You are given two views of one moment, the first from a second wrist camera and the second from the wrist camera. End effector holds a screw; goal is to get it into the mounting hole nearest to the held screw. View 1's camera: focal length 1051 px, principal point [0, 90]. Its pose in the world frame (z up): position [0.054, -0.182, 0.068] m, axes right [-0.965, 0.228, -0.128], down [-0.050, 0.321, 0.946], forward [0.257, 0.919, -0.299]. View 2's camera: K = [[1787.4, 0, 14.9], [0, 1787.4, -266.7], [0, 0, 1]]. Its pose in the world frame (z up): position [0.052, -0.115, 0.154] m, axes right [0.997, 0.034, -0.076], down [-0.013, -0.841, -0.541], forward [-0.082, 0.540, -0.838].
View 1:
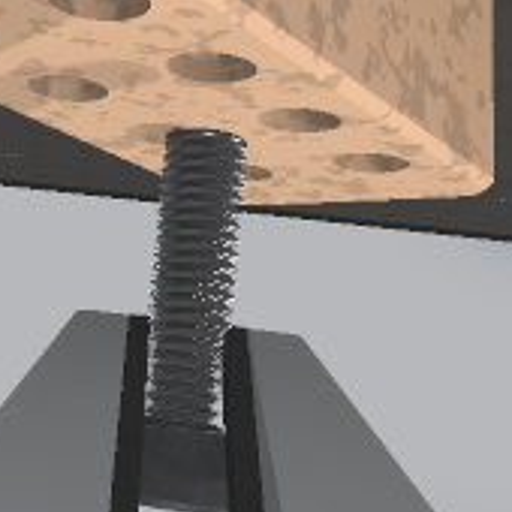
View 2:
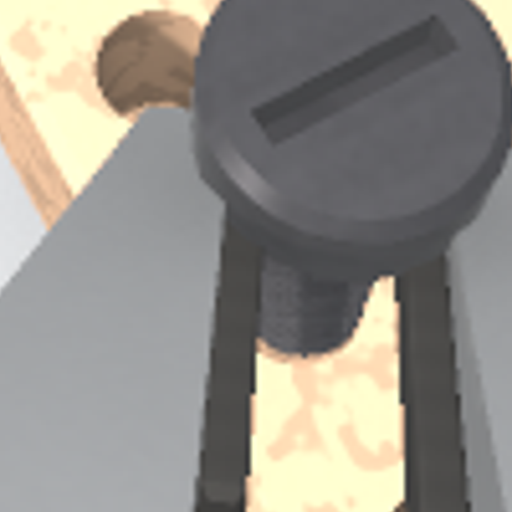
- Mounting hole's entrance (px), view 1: [210, 68]
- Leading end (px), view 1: [206, 138]
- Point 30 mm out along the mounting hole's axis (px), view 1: [188, 378]
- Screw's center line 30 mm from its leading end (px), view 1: [174, 468]
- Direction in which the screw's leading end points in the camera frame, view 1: [0.14, -0.95, 0.26]
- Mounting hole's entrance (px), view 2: [295, 295]
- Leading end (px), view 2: [300, 295]
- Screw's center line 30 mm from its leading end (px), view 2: [349, 103]
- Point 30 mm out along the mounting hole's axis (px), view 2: [326, 136]
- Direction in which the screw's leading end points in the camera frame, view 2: [0.05, 0.57, 0.82]
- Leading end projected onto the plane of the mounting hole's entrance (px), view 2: [293, 328]
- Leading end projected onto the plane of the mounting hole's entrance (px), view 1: [212, 60]
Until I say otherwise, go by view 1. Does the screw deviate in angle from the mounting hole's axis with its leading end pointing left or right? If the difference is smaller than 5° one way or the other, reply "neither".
neither
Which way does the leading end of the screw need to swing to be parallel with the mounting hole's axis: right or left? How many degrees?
Left, 1.3°
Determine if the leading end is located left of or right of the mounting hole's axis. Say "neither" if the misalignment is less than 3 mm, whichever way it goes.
neither
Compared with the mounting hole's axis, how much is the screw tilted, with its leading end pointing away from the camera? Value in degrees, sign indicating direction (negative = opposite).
-1.9
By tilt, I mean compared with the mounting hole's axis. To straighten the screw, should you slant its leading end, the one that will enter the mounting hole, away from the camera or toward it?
away
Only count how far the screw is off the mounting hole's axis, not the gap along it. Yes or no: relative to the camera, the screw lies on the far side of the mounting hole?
No
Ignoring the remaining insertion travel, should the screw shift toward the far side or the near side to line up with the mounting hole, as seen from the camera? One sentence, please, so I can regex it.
It should shift toward the far side.
